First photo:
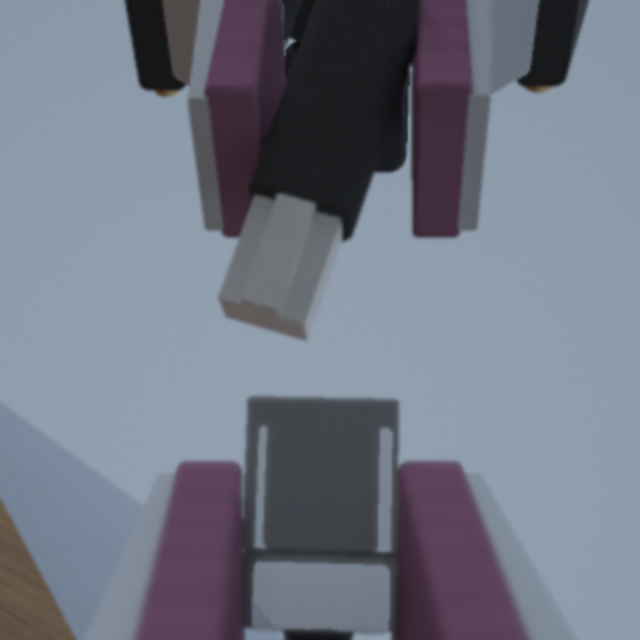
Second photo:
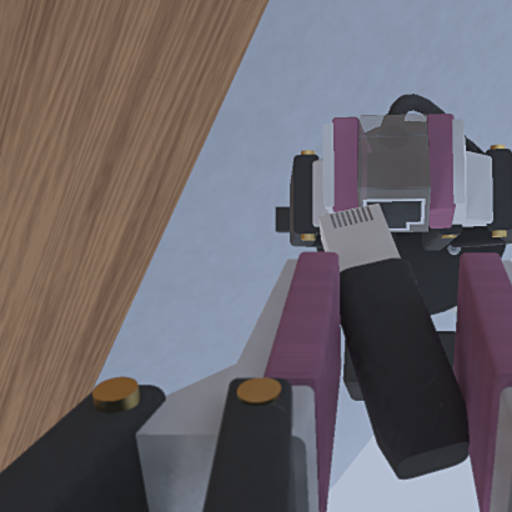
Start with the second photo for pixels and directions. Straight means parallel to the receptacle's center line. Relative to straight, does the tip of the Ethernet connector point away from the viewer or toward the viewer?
away

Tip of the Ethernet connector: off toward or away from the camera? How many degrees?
Away, 2°

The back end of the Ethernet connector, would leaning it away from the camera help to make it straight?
Yes

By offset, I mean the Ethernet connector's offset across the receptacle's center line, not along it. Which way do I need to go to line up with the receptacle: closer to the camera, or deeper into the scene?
Deeper into the scene.

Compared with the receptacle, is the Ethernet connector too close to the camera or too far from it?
Too close

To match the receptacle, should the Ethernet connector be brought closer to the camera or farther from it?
Farther

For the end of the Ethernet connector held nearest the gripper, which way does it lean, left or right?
right

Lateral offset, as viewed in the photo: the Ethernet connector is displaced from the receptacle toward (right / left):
Left

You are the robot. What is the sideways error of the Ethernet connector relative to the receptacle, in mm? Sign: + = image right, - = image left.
-9.2 mm

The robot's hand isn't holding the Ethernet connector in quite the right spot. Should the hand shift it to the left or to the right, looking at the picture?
It should shift it to the right.
